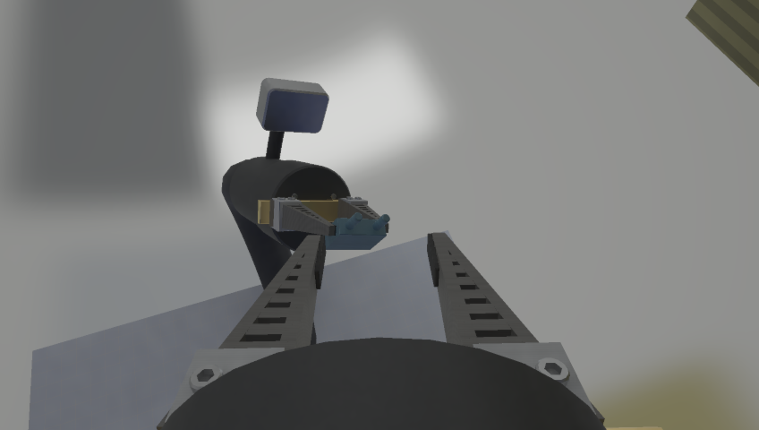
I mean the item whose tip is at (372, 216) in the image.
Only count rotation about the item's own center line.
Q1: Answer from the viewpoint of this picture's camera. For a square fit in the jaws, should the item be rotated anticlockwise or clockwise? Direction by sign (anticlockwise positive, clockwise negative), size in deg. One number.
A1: 5
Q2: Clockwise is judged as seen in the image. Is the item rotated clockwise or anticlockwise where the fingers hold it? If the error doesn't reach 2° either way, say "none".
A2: Clockwise
